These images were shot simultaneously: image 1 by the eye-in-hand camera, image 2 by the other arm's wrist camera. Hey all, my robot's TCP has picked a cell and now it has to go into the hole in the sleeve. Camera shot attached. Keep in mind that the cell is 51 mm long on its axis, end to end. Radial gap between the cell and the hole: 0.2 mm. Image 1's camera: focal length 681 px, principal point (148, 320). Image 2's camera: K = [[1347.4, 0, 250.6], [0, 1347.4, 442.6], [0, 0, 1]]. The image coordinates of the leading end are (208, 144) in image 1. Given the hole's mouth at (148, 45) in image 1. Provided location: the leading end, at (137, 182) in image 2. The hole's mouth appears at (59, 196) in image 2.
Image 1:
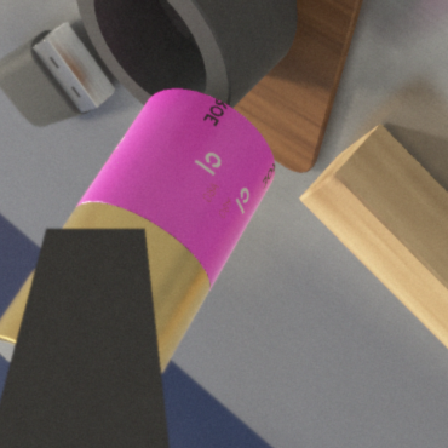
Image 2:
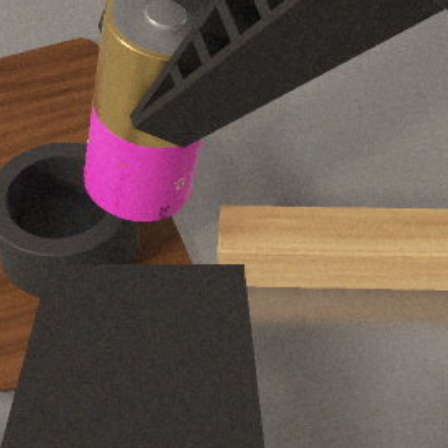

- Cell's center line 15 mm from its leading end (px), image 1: (167, 209)
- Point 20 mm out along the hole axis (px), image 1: (71, 116)
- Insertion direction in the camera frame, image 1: [0.66, -0.71, 0.26]
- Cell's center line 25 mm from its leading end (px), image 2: (150, 105)
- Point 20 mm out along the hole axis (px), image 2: (47, 140)
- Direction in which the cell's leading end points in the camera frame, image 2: [-0.19, 0.55, 0.81]
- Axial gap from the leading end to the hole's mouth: 5.5 mm
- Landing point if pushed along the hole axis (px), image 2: (138, 197)
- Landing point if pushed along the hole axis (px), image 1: (228, 124)
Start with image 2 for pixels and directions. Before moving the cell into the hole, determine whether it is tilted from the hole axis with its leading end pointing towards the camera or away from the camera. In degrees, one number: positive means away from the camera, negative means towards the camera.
-1
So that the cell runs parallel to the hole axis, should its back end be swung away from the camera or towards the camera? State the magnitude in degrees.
1 degree towards
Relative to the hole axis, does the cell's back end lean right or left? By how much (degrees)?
12 degrees right
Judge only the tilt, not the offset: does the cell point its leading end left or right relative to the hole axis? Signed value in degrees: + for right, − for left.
-12
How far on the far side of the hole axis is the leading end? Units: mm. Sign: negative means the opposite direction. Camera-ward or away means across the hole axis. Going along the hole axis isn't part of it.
-4.0
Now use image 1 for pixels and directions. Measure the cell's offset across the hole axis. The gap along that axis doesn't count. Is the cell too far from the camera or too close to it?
Too close to the camera, by 2.9 mm.
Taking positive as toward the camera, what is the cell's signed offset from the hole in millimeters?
+2.9 mm
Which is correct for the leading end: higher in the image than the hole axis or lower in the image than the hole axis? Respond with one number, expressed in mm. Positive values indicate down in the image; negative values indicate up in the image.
19.6
